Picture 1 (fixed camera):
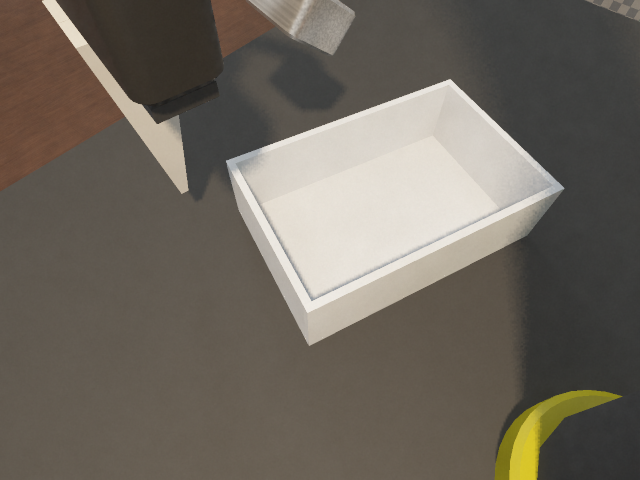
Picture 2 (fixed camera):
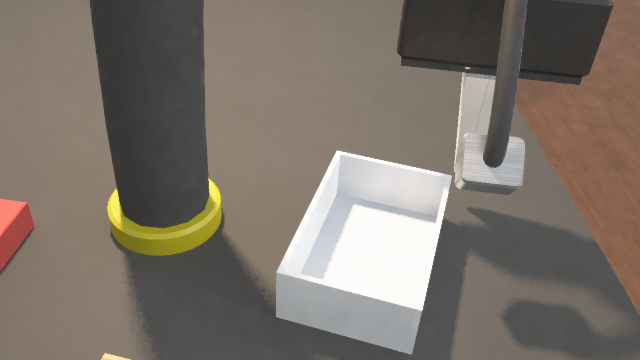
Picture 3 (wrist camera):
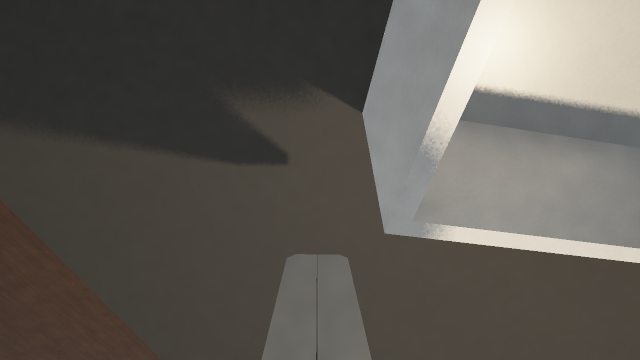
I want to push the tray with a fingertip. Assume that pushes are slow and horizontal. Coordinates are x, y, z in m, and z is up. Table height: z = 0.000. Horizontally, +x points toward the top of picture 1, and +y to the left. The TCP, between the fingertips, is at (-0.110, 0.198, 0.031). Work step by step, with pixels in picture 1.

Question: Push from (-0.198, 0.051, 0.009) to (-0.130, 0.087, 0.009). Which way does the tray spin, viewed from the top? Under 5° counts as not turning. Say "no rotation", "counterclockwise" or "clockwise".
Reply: Center of mass: (384, 207)
Path: (456, 354) to (375, 237)
Looking along the push, its line passes 0.013 m left of the center of mass.
Pushing on the left turns it clockwise.
Answer: clockwise
